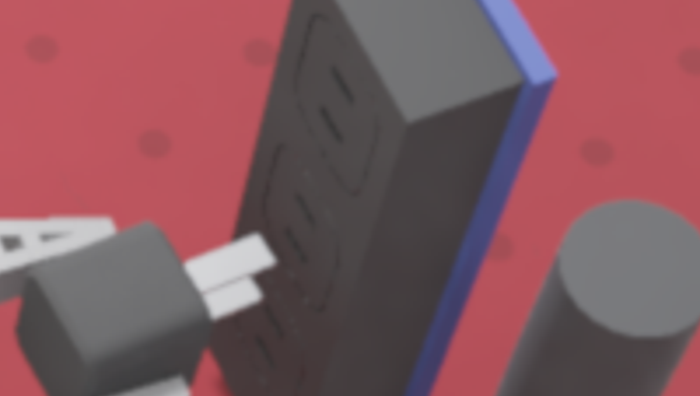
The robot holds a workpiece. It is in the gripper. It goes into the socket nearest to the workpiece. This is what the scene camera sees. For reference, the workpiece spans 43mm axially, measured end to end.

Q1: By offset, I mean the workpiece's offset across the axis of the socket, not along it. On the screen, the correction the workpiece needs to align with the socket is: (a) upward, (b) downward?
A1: (a) upward
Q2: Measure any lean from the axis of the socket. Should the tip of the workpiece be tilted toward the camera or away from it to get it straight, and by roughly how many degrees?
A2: Toward the camera, 4.8°
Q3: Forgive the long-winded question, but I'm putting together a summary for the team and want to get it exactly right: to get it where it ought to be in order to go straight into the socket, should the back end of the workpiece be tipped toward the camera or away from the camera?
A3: Away
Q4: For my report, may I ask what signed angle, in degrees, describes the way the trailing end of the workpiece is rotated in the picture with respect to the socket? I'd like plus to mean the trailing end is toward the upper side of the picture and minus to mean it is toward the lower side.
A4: -1.8°
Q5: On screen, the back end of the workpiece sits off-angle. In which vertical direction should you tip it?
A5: Up
